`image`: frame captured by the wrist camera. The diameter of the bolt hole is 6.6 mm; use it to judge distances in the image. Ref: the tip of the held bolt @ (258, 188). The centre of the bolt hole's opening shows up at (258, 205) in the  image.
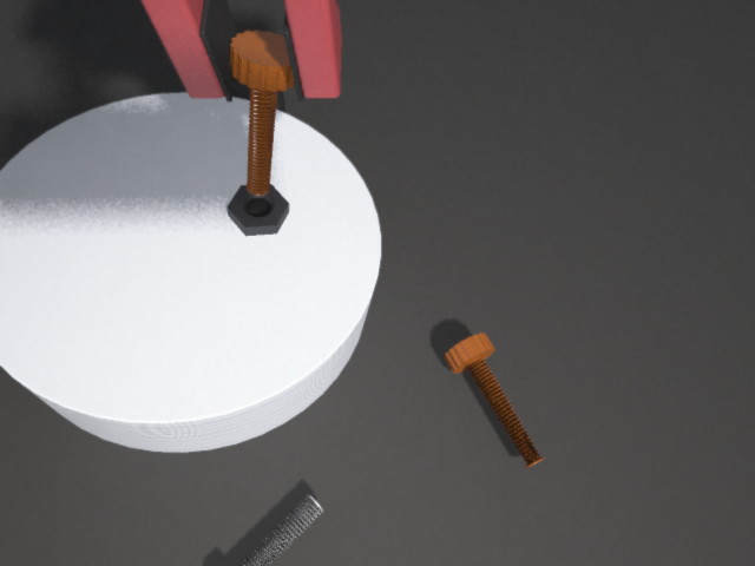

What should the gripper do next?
Tilt the held bolt's top 5.6° left and 8.5° toward the camera, pivoting on its leading end. Shift the held bolt 1 mm toward the camera. Then guide it straight in.
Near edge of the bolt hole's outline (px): (259, 214)
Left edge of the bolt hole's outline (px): (245, 205)
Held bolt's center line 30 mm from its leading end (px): (264, 84)
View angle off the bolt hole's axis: 38.3°
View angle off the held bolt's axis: 48.7°
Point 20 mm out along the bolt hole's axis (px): (254, 152)
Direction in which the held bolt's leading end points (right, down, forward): [-0.22, 0.62, 0.75]
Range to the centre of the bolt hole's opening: 14.8 cm
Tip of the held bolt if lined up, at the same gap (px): (257, 191)
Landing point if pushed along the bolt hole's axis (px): (259, 202)
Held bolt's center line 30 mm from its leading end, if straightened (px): (251, 96)
